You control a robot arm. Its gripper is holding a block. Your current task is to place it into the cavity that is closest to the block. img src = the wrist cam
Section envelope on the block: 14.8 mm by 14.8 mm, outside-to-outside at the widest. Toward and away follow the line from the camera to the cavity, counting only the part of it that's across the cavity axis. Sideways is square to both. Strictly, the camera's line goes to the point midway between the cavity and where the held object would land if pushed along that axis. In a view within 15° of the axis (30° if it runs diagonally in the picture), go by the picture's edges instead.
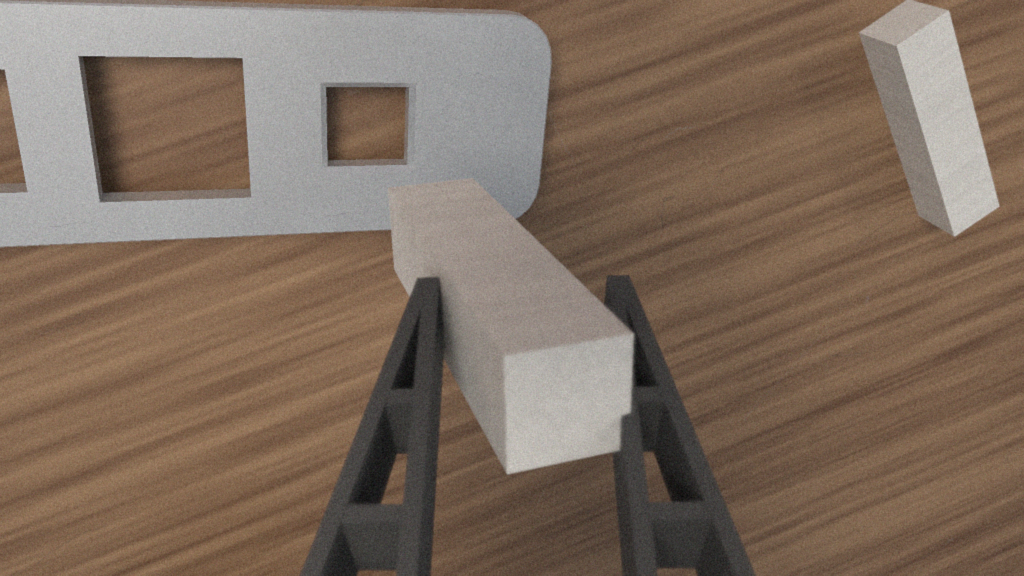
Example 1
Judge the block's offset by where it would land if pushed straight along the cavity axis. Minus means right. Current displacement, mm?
-3 mm
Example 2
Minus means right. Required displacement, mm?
3 mm
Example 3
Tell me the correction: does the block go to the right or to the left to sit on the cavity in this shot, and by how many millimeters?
To the left, 3 millimeters
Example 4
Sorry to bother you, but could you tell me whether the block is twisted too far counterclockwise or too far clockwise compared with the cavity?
Counterclockwise
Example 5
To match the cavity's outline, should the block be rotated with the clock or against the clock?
with
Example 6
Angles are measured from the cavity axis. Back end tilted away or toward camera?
toward
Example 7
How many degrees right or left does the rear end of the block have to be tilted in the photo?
3.7° left.
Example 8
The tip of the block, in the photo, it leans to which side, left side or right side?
left
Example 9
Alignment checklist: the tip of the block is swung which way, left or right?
left
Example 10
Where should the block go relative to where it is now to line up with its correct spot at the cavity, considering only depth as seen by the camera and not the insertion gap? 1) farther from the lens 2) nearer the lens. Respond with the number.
2
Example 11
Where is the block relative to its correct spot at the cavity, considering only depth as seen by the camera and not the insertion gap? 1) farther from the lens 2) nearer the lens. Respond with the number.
1
